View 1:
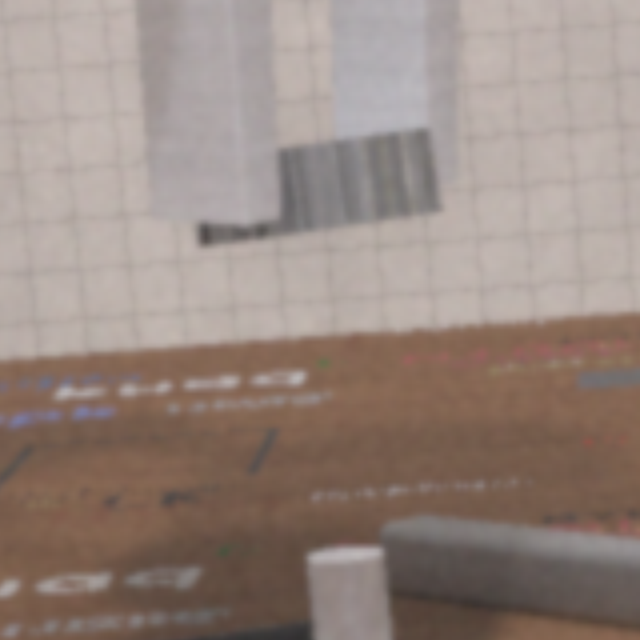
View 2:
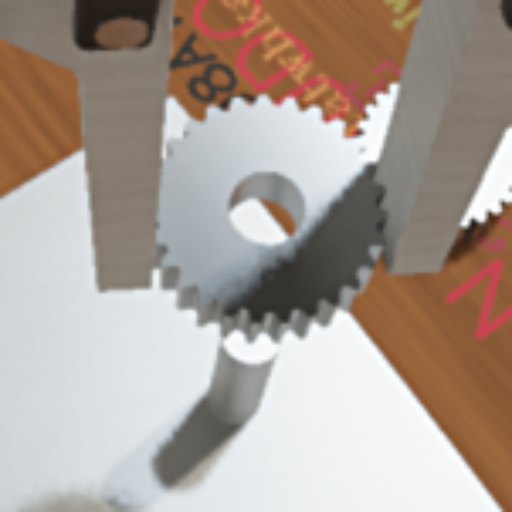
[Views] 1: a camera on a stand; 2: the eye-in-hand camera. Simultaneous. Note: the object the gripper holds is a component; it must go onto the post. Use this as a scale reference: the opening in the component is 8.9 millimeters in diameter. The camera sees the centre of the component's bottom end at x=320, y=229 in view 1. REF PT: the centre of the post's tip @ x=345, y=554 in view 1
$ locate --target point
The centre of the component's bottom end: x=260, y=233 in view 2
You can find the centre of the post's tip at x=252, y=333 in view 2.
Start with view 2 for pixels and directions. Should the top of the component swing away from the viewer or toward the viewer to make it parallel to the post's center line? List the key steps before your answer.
Leading end at x=260, y=233
10 mm back along its center line: x=268, y=205
If it were straight, that would be at x=269, y=197
The difference has a component of 8.3 px toward the viewer
At about 7.71 px/mm, that's 8.3 / 7.71 = 1.1 mm
Its top leans asin(1.1 / 10) = 6° that way, so its leading end points away from the viewer
So: away

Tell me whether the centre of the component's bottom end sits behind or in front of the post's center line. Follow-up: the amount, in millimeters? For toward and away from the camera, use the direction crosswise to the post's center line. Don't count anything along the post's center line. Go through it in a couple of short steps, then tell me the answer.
View 2: leading end at x=260, y=233, post at x=252, y=333
View 1: leading end at x=320, y=229, post at x=345, y=554
Let g be the gap along the axis, d the offset away from view 2's camera, and s the offset to the right in view 2
s ≈ -2.2 mm
In view 2 it looks 11.9 mm out along the axis: 0.38 g + 0.92 d + 0.01 s = 11.9
In view 1 it looks 36.8 mm out along the axis: 0.98 g - 0.15 d - 0.09 s = 36.8
Solving: g = 37.0 mm, d = -2.3 mm
So: in front, 2.3 mm

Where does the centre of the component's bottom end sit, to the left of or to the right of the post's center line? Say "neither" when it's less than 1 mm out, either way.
left

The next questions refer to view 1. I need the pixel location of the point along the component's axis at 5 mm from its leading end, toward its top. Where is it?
x=314, y=185

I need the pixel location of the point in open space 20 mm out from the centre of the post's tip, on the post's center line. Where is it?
x=329, y=381

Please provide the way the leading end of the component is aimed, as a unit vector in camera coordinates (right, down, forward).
[0.14, 0.98, 0.14]

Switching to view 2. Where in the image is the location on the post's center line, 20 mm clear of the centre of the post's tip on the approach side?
x=267, y=276

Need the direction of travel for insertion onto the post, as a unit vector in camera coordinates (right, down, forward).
[0.07, 0.32, 0.94]

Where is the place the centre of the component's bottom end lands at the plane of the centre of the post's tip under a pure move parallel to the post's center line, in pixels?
x=233, y=344

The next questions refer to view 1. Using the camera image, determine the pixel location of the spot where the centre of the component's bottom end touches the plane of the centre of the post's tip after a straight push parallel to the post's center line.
x=349, y=549
